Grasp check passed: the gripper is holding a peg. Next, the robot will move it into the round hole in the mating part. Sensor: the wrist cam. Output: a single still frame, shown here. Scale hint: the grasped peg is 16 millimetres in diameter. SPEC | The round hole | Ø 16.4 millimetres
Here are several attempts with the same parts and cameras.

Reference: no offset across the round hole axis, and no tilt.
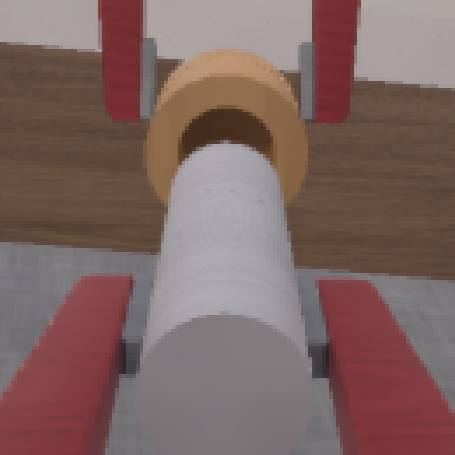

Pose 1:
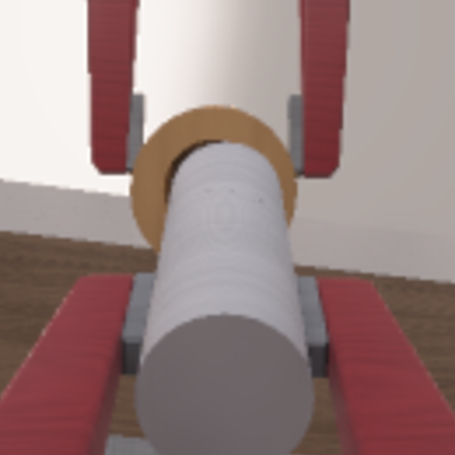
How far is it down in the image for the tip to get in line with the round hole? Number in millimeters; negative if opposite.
0.8

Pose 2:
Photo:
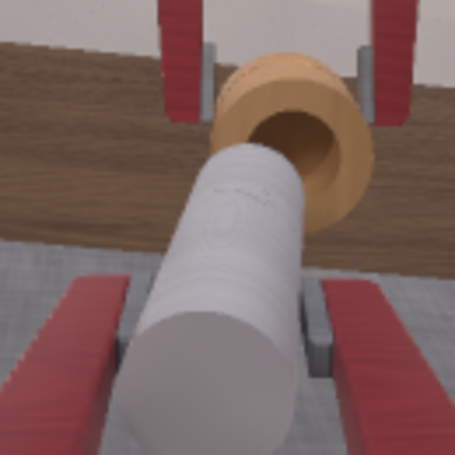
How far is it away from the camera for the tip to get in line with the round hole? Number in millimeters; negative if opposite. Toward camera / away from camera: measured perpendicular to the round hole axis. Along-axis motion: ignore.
1.6

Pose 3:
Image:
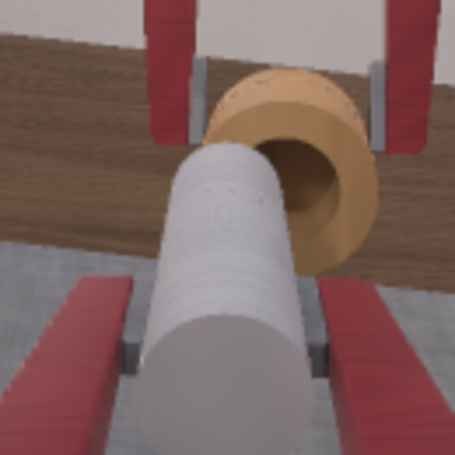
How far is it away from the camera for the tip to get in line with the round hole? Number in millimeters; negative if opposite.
-1.2

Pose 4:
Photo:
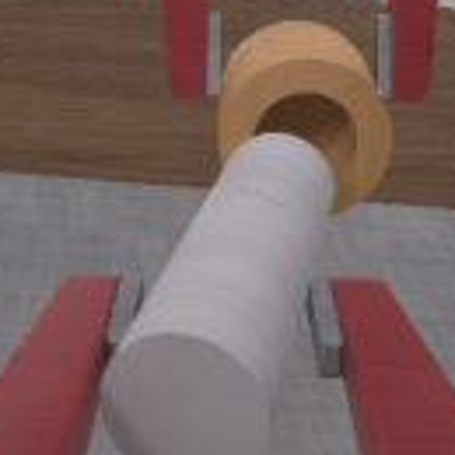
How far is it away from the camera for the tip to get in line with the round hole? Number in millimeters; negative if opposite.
-0.9

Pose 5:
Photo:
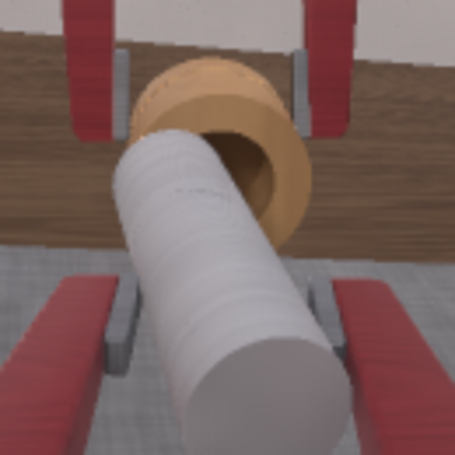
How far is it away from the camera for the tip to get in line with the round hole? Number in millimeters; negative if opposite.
2.1

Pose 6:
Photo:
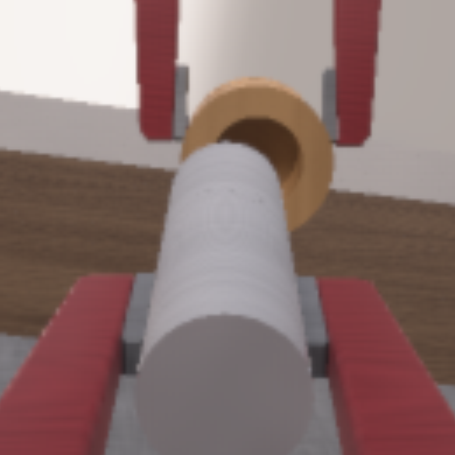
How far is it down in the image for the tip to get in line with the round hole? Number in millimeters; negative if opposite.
0.0

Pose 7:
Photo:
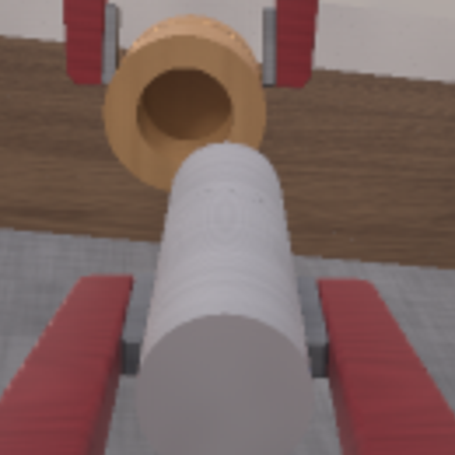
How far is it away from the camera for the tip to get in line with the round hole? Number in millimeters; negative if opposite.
-5.7
